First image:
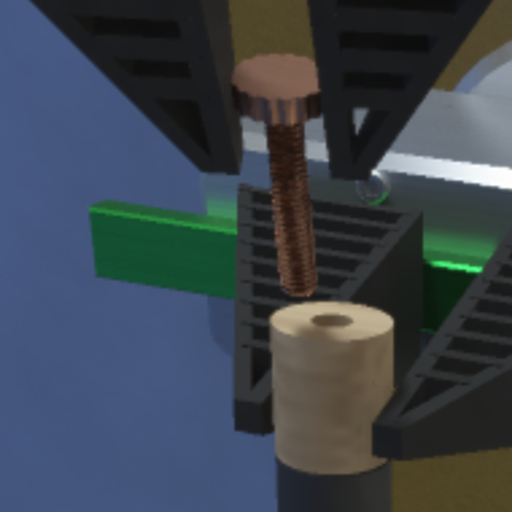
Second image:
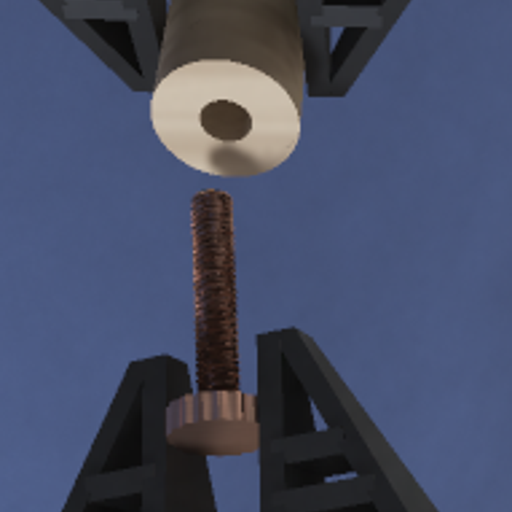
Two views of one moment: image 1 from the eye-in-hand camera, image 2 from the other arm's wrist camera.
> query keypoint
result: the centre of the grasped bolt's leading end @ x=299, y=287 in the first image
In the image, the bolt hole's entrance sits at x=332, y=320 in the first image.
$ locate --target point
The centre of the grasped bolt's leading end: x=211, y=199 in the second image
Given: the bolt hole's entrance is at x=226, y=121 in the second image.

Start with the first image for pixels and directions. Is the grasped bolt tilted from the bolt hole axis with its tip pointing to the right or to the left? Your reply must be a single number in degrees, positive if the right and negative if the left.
3
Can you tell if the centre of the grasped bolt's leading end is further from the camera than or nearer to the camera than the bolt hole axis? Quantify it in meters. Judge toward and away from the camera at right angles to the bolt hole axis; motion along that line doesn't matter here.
Nearer, 0.0040 m
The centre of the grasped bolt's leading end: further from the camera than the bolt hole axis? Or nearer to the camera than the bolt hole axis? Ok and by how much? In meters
Nearer, 0.0040 m
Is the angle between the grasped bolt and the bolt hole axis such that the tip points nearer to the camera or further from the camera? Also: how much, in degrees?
Further, 17 degrees
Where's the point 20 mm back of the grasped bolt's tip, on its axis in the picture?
x=283, y=118
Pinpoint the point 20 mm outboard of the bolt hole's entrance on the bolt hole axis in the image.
x=329, y=143
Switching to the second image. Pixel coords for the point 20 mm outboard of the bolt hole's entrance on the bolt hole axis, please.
x=205, y=273
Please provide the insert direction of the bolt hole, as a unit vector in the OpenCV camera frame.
[-0.05, -0.81, 0.59]
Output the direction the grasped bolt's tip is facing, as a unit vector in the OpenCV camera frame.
[-0.11, -0.94, 0.32]
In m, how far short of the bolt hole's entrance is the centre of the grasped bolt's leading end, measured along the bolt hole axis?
0.0051 m
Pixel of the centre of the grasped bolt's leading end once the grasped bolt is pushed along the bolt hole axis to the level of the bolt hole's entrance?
x=216, y=162
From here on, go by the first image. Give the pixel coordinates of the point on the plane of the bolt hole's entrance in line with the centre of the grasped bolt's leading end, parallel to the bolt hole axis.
x=300, y=331
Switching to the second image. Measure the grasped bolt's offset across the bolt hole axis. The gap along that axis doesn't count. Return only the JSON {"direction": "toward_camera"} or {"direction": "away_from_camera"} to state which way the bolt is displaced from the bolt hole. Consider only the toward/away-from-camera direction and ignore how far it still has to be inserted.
{"direction": "away_from_camera"}
